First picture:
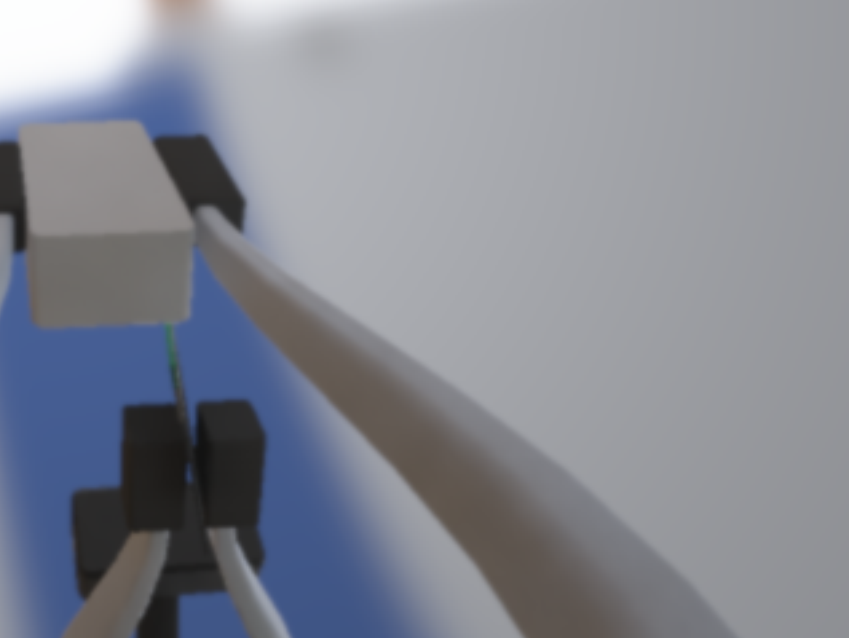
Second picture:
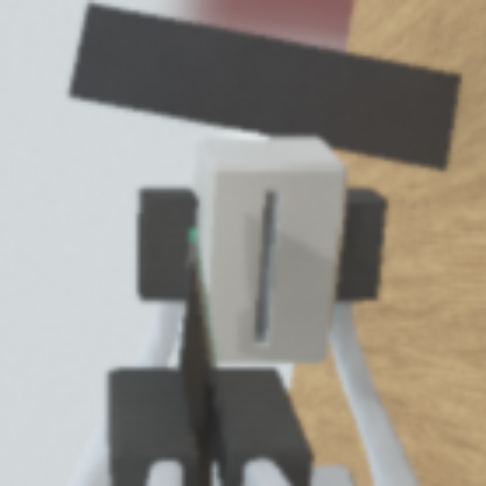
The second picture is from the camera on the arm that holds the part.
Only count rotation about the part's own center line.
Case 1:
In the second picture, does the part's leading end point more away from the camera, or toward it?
away
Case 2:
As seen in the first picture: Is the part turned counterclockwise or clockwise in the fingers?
clockwise
